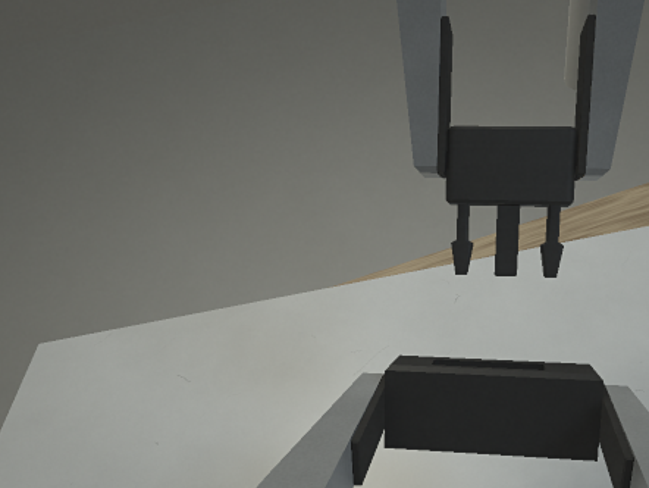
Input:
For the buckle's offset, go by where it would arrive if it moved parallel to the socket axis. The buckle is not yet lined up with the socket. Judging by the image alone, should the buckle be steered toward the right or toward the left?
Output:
Toward the left

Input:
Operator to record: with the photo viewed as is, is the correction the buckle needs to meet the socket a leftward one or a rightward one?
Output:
Leftward

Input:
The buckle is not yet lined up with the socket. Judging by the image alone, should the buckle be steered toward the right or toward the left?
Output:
Toward the left
